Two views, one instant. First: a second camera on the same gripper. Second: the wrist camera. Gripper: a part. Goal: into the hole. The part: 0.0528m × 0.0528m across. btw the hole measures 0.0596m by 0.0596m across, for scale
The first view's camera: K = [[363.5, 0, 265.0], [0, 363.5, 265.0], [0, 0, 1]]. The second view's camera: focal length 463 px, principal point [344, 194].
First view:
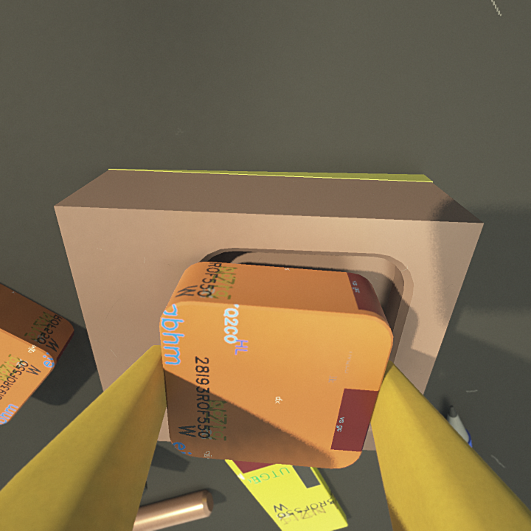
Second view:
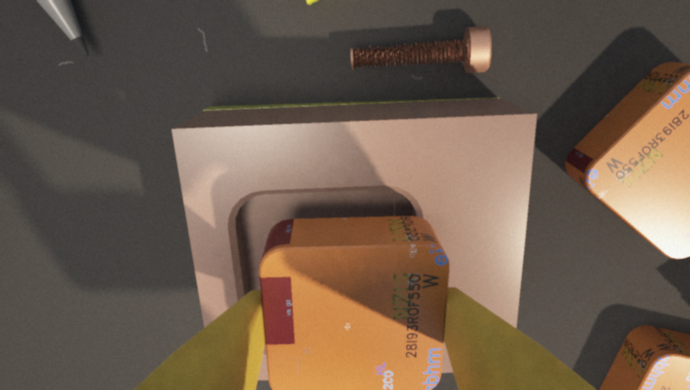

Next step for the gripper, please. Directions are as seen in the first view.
Shift the part 7.4 mm right and 3.1 mm farther from the camera. Then push it straight in.
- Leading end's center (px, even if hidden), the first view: [272, 344]
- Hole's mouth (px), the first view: [296, 341]
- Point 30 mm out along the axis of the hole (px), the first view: [302, 425]
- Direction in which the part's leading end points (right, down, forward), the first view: [0.05, -0.46, 0.89]
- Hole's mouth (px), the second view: [328, 277]
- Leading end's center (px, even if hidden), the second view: [351, 289]
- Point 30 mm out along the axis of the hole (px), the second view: [326, 330]
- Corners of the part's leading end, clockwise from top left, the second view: [267, 220], [434, 216], [425, 350], [278, 355]
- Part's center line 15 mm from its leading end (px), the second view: [354, 317]
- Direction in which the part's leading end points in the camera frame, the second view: [-0.03, -0.36, 0.93]
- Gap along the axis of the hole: 4.7 mm
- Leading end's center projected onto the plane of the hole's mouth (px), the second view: [351, 282]
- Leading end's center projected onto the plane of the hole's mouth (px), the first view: [272, 334]
